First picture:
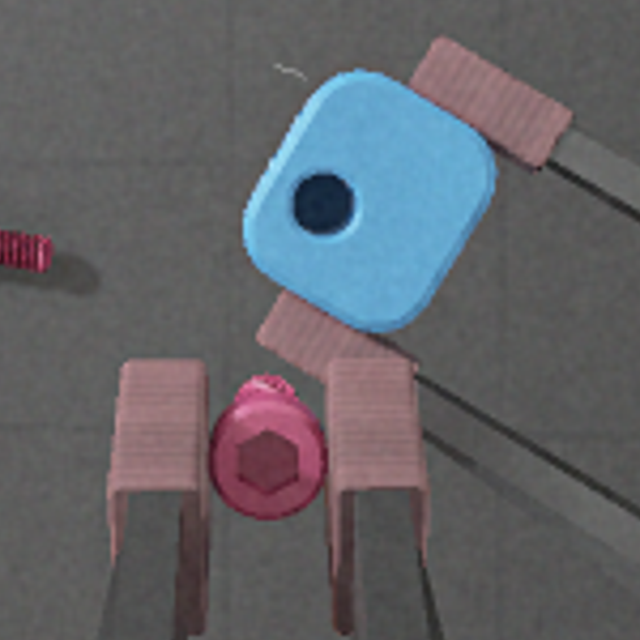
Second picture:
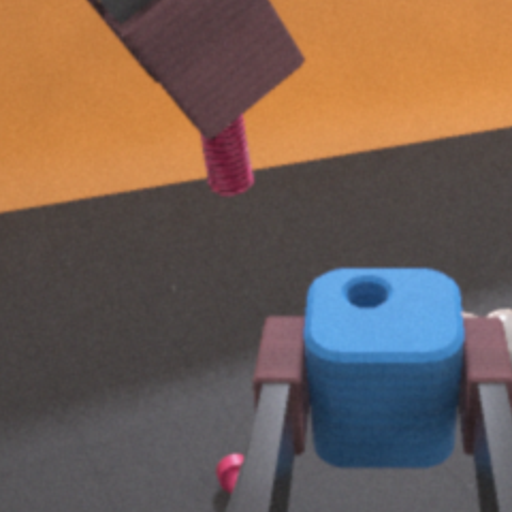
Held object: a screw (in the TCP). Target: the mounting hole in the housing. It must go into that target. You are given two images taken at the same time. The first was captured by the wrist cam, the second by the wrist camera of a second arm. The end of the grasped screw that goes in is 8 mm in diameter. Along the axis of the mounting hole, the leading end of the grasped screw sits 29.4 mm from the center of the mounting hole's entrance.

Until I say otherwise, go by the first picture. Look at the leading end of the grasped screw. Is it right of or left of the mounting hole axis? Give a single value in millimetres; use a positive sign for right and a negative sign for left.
-7.7

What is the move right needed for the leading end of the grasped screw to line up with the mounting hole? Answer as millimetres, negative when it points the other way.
7.7

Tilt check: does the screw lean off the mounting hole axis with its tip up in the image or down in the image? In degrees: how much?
Up, 2 degrees

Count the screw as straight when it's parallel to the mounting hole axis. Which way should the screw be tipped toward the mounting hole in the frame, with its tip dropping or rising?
dropping

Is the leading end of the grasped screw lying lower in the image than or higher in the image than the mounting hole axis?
Lower

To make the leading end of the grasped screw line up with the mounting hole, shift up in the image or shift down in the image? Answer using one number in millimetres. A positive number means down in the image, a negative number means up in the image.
-23.0
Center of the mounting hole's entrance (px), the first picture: (324, 205)
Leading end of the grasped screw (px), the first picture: (267, 406)
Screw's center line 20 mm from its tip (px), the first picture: (267, 440)
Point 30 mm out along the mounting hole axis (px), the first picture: (333, 214)
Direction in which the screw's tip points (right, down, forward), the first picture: [0.03, -0.14, 0.99]
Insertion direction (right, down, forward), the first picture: [0.03, -0.11, 0.99]
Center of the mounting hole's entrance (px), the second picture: (367, 291)
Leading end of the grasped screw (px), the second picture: (231, 183)
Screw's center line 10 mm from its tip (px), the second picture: (223, 134)
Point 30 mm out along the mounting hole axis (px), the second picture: (365, 165)
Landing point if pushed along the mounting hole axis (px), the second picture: (248, 308)
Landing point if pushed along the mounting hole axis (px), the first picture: (266, 374)

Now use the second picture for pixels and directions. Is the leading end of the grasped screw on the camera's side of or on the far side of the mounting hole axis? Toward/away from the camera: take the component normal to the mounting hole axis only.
Camera's side

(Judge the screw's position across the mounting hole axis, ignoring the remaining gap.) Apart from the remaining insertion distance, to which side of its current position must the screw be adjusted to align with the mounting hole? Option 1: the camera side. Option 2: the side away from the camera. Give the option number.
2
